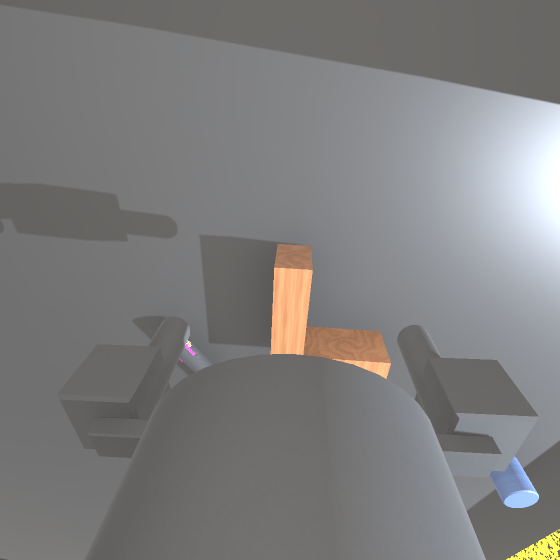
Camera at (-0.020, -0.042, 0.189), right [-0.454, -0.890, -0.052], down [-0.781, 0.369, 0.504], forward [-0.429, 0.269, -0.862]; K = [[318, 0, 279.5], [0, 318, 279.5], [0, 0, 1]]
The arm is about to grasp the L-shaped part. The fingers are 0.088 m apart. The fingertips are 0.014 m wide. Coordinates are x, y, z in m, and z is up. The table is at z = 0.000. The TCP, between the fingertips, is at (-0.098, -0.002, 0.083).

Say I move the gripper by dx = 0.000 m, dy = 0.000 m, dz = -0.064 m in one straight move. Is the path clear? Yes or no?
Yes
